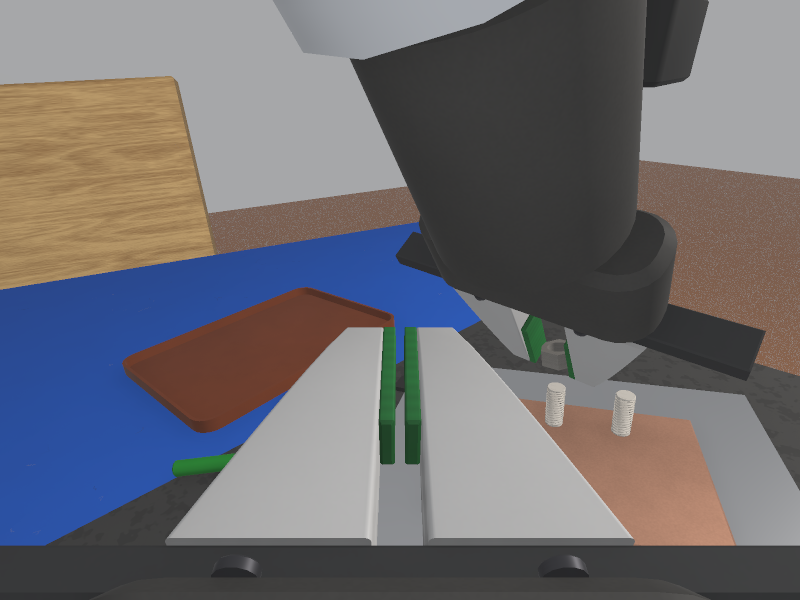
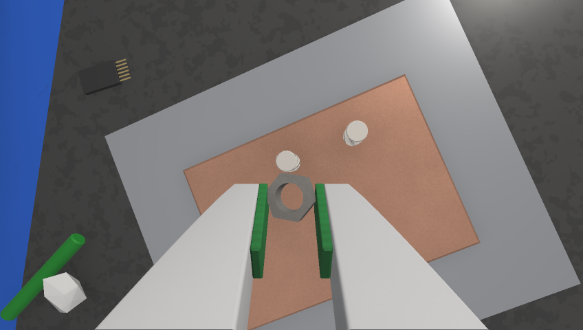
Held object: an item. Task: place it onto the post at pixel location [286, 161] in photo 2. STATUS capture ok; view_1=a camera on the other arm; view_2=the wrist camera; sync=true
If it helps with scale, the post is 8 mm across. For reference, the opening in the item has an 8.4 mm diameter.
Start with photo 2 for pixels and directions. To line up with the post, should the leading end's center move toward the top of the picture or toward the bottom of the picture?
up
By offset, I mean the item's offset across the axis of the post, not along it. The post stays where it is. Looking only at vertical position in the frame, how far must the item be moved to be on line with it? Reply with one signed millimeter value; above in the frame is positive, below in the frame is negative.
+11.3 mm
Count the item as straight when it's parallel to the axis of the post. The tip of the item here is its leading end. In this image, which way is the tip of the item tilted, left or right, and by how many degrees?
Right, 8 degrees
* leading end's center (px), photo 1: (559, 362)
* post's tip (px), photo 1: (556, 386)
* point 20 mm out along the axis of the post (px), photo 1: (559, 347)
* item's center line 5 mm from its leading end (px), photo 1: (558, 350)
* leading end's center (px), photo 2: (294, 195)
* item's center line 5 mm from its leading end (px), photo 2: (290, 197)
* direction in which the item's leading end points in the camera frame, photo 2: [0.23, 0.02, 0.97]
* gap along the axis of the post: 1.99 cm
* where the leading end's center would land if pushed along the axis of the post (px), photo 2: (299, 191)
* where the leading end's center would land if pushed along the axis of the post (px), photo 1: (556, 403)
